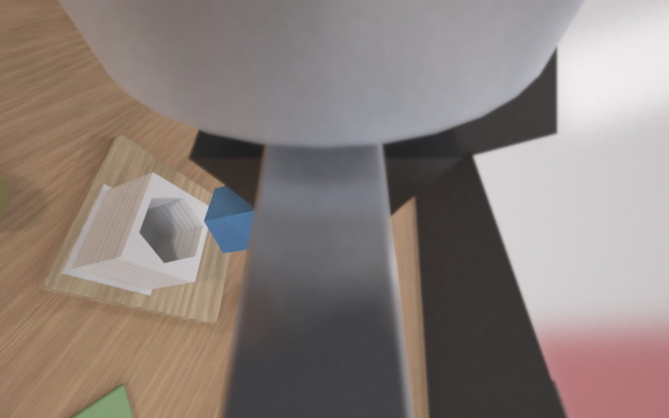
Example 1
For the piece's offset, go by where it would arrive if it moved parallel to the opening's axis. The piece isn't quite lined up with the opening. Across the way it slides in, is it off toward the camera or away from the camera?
away

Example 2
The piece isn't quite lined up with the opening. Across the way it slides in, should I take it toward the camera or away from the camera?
toward

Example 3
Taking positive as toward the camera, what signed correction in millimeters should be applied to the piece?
+1.4 mm

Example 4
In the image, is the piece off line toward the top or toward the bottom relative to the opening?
Toward the bottom

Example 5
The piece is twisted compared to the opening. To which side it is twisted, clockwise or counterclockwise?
Clockwise

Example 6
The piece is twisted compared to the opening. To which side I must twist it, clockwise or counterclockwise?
Counterclockwise

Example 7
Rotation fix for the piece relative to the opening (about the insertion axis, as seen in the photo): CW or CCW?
CCW

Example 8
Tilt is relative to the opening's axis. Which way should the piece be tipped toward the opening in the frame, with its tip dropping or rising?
dropping

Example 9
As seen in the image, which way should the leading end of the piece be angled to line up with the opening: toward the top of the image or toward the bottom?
bottom

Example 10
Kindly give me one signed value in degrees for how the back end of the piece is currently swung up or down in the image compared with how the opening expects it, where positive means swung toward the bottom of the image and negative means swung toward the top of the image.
+2°
